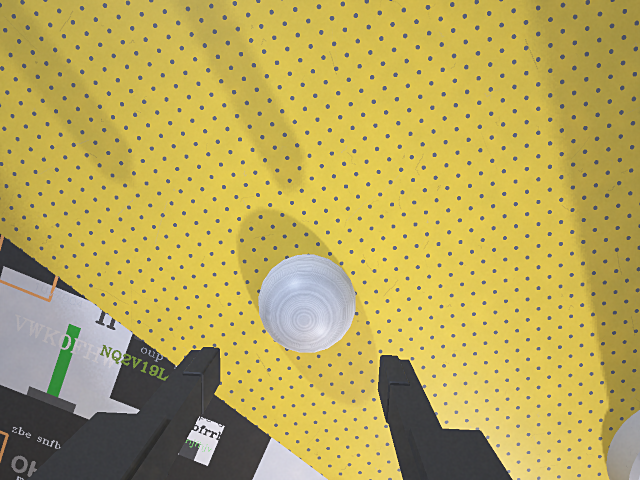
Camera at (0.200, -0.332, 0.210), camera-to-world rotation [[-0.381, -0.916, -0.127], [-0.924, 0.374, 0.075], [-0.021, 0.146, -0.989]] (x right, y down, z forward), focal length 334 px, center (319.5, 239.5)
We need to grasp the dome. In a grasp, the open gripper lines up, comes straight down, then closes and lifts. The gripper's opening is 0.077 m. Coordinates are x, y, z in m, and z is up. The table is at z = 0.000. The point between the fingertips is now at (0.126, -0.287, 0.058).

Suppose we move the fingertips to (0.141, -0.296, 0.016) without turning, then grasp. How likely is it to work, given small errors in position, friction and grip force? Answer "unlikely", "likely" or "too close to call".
too close to call
